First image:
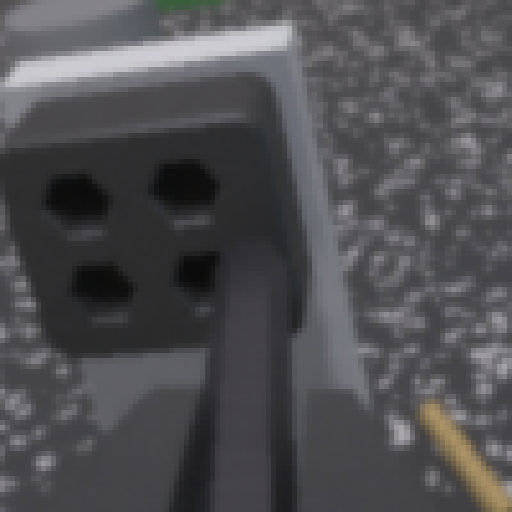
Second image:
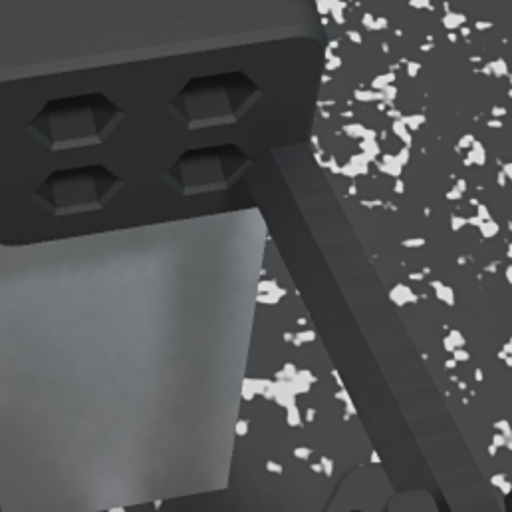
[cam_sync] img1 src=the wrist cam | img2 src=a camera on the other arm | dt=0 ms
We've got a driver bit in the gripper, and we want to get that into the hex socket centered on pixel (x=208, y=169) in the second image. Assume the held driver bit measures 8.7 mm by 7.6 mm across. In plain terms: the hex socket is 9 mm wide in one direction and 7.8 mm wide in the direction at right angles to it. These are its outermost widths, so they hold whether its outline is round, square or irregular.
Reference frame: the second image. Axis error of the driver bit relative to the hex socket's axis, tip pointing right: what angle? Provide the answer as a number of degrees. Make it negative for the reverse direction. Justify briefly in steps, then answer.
Tip at (278, 165)
30 mm back along its center line: (398, 404)
If it were straight, that would be at (357, 430)
The difference has a component of 46.5 px right
At about 10.78 px/mm, that's 46.5 / 10.78 = 4.3 mm
Its rear end leans asin(4.3 / 30) = 8° that way, so its tip points left
Final answer: -8

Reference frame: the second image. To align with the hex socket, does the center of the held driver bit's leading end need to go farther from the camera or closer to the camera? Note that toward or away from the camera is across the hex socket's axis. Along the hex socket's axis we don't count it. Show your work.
The second image: tip at (278, 165), hex socket at (208, 169)
The first image: tip at (251, 266), hex socket at (207, 282)
Let g be the gap along the axis, d the offset away from the second image's camera, and s the offset to the right in the second image
s ≈ 7.3 mm
In the second image it looks 1.5 mm out along the axis: 0.85 g + 0.52 d - 0.01 s = 1.5
In the first image it looks 4.6 mm across the axis (right is positive): 0.63 d + 0.78 s = 4.6
Solving: g = 2.9 mm, d = -1.7 mm
Final answer: farther

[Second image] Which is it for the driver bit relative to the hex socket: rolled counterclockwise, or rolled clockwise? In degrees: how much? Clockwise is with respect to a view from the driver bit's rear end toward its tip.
clockwise, 10°

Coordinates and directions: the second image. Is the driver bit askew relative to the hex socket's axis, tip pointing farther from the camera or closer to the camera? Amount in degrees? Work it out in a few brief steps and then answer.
If it were straight, the driver bit would be seen about 59° from end-on
It's seen about 55° from end-on
Its rear end leans 59 - 55 = 4° closer to the camera, so its tip points farther from the camera
Final answer: farther, 4°
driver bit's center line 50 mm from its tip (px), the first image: (245, 481)
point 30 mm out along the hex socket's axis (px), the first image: (167, 422)
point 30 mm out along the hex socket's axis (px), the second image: (276, 429)
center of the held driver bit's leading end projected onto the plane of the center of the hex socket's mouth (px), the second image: (272, 143)
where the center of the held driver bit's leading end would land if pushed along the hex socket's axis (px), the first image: (254, 255)
